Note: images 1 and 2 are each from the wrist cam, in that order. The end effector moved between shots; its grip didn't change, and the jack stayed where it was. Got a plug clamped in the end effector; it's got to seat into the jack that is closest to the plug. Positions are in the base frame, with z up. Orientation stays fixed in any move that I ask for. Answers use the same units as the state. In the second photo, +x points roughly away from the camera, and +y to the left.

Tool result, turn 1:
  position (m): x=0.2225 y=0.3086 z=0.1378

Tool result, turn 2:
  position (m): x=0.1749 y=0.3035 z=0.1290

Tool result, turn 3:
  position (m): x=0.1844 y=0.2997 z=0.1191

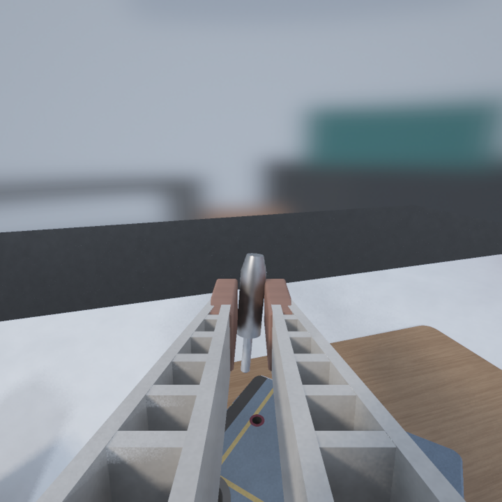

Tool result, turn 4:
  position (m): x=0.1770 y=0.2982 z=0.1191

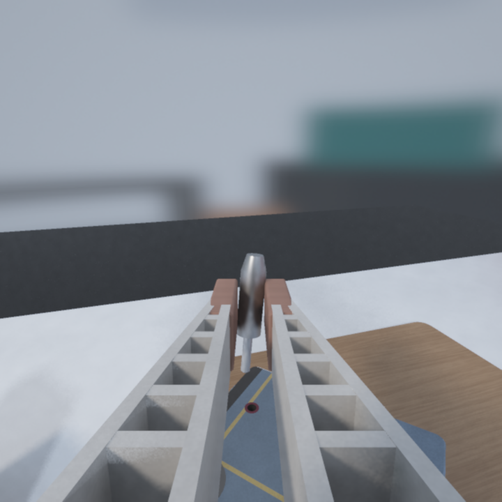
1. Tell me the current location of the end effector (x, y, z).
x=0.1770 y=0.2982 z=0.1191
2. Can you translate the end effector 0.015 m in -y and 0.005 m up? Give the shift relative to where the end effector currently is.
x=0.0000 y=-0.0150 z=0.0050
